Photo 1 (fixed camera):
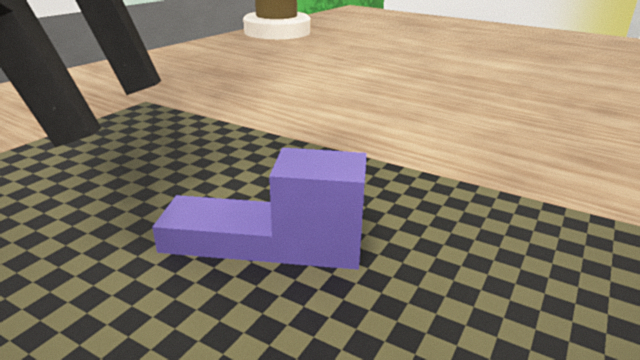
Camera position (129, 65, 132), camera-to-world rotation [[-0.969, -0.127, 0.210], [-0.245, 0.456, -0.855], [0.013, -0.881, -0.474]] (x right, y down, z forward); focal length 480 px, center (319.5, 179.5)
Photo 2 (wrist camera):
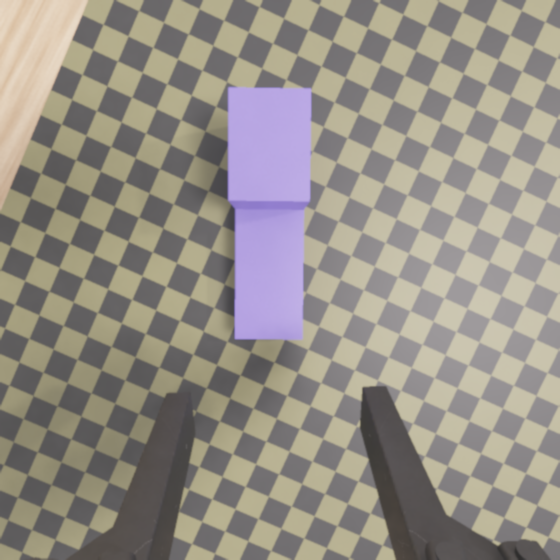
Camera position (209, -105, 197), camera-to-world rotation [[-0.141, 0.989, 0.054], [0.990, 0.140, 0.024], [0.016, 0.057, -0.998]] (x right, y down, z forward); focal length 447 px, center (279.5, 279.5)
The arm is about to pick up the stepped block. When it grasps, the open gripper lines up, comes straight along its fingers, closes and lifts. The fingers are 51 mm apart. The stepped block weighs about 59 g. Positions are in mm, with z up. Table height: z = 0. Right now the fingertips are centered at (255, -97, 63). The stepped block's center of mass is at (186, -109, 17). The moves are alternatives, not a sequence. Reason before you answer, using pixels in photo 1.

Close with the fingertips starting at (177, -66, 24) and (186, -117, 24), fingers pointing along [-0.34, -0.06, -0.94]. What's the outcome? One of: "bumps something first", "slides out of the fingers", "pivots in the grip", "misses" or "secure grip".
Open fingertips: (274, 260) and (292, 191)
Their height above the table: 24 mm
Way in: a finger hits the stepped block at (280, 155).
Answer: bumps something first

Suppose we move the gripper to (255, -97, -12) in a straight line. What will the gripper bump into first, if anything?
Path of the gripper's tip: (115, 109) to (144, 257)
Height above the table: 63 mm to -12 mm
After 62 mm, a finger hits the table at (147, 208).
Answer: The table
